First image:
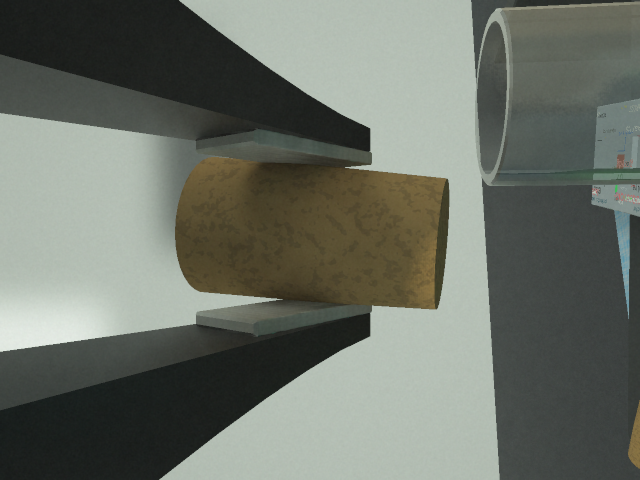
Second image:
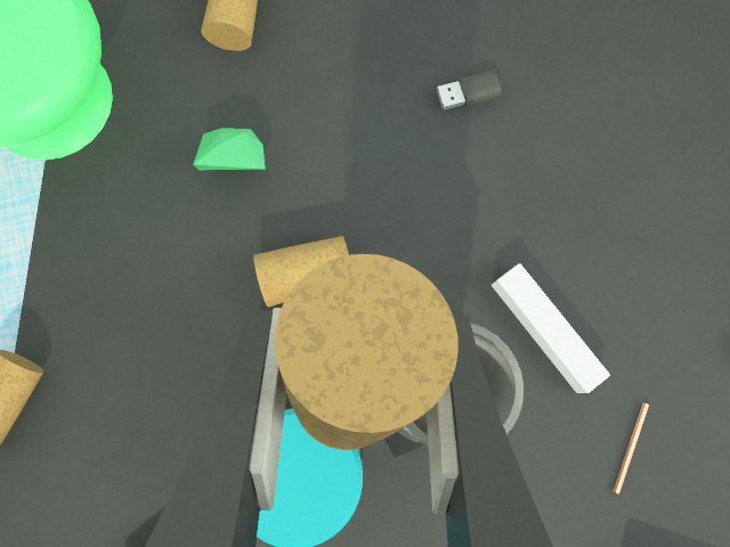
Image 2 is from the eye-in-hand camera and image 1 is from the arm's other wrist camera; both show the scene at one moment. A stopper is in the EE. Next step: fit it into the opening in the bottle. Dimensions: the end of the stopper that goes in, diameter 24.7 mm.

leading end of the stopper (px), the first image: (442, 244)
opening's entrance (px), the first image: (489, 100)
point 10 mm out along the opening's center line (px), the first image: (430, 101)
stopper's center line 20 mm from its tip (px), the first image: (329, 234)
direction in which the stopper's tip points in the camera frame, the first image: [0.95, 0.08, -0.30]
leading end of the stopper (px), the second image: (346, 394)
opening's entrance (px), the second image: (458, 386)
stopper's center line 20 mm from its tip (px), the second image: (354, 374)
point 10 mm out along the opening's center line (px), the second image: (466, 386)
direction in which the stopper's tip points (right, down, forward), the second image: [-0.10, 0.38, 0.92]
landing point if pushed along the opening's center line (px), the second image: (347, 394)
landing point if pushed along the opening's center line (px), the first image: (492, 244)
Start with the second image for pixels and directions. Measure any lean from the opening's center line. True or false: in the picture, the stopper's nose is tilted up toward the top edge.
False
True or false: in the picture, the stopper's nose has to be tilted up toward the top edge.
True
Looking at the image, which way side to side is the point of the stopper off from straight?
Left
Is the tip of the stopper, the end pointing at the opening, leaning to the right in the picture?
No
